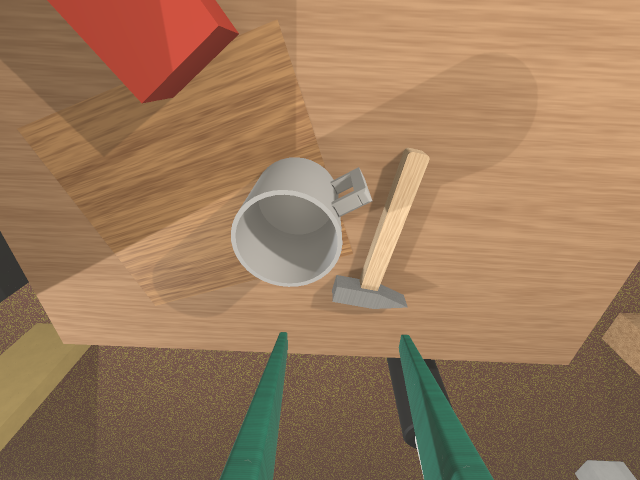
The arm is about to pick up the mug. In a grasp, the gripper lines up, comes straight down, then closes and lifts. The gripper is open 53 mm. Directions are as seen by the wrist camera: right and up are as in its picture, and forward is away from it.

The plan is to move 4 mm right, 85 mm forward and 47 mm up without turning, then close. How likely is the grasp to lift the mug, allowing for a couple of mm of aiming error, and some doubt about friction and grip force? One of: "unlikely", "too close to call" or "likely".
too close to call
